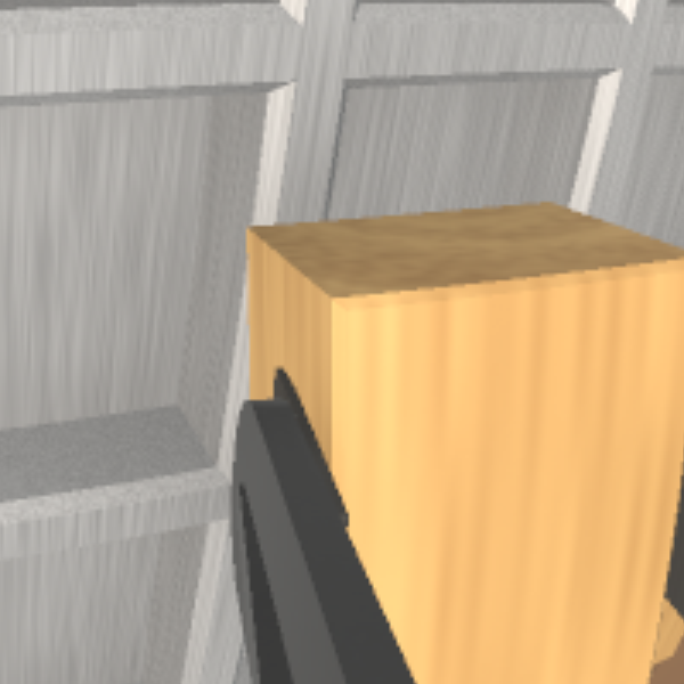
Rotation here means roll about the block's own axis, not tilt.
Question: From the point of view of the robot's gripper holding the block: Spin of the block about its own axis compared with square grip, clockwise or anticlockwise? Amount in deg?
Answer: anticlockwise, 4.2 degrees

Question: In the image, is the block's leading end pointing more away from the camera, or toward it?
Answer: away

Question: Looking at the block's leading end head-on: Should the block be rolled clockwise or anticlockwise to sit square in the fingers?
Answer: anticlockwise

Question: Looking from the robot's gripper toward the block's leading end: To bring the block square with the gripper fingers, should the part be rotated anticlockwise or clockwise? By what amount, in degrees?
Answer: clockwise, 4.2 degrees

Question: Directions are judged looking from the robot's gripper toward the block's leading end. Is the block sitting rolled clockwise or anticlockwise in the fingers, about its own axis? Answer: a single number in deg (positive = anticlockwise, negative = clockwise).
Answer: +4.2
